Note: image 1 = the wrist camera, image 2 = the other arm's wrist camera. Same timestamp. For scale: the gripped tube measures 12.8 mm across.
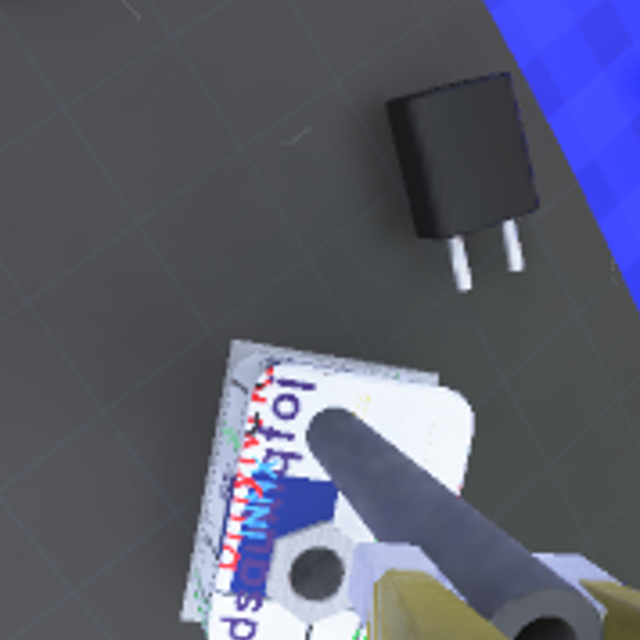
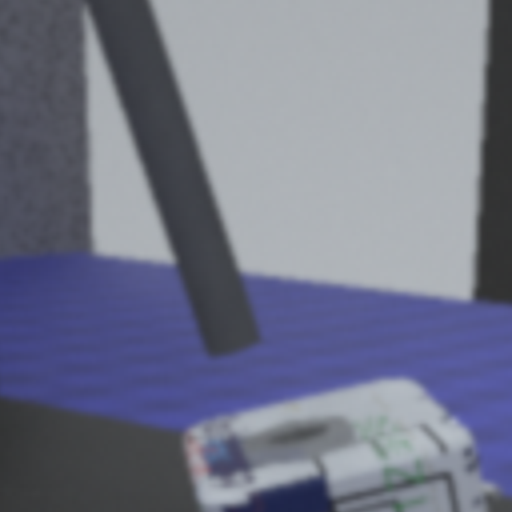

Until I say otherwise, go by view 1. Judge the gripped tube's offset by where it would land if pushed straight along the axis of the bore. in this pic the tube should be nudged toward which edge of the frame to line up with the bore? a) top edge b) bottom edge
b
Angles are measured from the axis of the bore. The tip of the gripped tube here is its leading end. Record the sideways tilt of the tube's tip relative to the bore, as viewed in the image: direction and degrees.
Right, 5°
